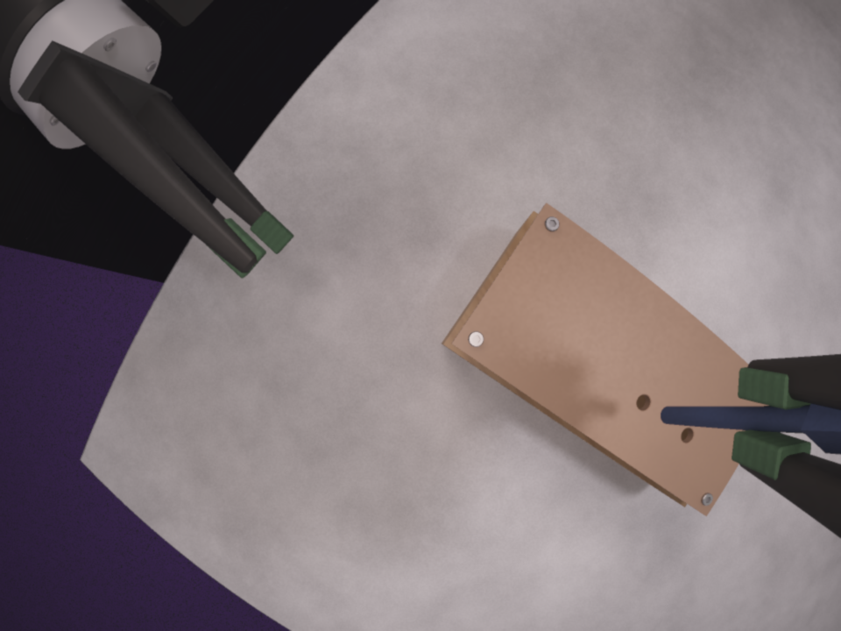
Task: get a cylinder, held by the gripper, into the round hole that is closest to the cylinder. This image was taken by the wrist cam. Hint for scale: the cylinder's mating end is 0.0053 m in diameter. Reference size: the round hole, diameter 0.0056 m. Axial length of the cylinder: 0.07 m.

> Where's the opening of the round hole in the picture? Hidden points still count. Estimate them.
(643, 402)
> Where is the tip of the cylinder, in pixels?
(667, 415)
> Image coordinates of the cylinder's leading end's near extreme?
(660, 413)
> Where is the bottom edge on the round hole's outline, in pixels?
(641, 410)
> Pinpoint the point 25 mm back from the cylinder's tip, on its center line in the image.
(717, 417)
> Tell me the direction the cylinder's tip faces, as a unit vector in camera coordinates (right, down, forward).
[0.00, 0.17, 0.99]
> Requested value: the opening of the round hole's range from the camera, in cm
16.4 cm
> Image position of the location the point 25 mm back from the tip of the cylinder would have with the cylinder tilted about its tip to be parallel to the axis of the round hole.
(716, 429)
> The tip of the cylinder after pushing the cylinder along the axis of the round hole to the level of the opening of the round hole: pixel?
(631, 403)
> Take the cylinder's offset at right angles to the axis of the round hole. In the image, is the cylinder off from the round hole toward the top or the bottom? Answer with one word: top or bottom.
bottom
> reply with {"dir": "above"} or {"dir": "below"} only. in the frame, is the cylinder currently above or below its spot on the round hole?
{"dir": "below"}
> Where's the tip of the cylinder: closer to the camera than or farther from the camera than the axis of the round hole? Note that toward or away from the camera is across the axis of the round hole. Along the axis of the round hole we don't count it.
closer
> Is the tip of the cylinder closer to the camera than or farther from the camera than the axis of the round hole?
closer
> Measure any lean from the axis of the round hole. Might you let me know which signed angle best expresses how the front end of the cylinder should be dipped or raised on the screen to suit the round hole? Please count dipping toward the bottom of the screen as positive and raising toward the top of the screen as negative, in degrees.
-6.8°
